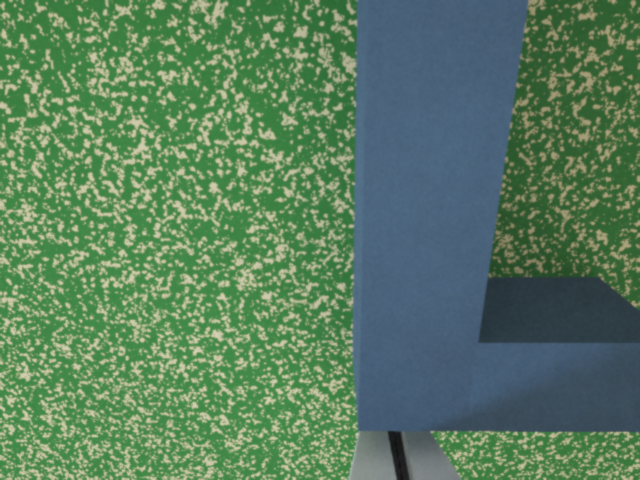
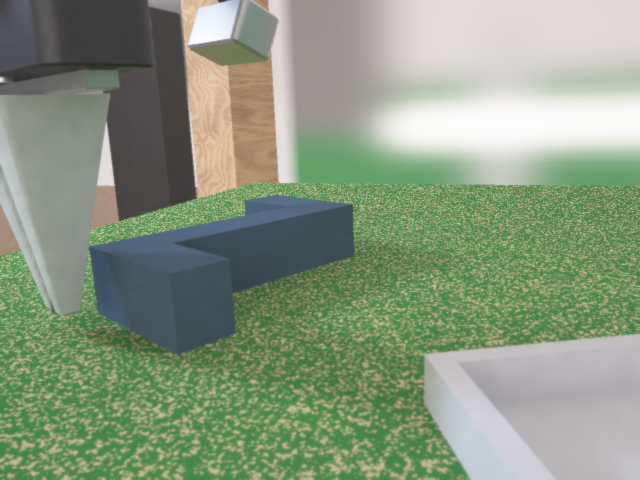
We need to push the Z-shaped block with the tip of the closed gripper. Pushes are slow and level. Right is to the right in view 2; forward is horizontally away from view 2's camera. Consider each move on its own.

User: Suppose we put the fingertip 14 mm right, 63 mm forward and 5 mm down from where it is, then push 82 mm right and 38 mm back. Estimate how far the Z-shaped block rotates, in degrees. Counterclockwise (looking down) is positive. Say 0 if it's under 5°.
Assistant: 49

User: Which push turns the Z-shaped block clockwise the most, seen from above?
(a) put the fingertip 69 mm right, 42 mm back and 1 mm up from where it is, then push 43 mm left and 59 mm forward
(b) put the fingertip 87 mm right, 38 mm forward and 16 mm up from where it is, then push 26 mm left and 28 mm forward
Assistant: (a)

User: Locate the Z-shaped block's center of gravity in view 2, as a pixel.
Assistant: [241, 251]

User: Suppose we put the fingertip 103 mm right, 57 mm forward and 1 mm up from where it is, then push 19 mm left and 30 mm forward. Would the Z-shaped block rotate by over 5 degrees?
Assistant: Yes.

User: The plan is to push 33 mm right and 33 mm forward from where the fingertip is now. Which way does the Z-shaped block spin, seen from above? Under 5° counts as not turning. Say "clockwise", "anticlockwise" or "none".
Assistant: none

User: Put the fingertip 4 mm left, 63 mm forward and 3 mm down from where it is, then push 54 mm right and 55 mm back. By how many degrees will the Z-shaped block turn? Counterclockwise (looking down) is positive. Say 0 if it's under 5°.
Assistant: 31

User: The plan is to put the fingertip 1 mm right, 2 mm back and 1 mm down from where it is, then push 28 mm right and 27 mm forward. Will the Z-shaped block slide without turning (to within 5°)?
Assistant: Yes.

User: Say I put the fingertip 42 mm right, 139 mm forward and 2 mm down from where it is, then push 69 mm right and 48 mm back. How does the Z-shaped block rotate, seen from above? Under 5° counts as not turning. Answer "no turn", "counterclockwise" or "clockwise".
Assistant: clockwise

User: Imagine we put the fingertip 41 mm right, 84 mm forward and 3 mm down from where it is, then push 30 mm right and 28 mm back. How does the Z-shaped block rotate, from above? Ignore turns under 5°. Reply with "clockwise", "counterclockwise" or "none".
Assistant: none

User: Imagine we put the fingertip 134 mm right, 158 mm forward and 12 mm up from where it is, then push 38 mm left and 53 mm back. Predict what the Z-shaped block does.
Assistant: It slides along with almost no turn.
